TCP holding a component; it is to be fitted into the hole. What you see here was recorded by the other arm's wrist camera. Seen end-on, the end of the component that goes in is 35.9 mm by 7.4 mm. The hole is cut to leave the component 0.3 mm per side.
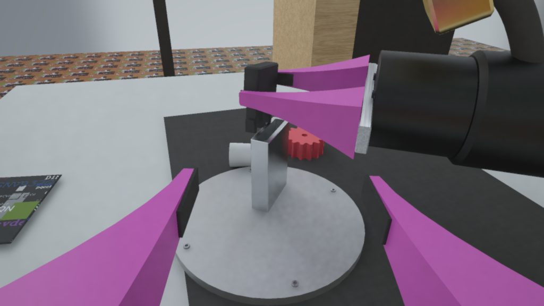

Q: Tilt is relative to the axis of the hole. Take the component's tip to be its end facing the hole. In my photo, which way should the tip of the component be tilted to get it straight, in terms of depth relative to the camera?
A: Away from the camera
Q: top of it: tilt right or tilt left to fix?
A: left
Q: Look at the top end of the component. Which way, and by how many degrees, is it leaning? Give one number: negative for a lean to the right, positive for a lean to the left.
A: -3°
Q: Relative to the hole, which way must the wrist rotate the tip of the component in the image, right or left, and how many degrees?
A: Right, 3 degrees
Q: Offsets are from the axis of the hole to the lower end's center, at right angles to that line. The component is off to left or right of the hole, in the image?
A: Left
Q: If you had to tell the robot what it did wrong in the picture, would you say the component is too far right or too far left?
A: I'd say it's too far left.
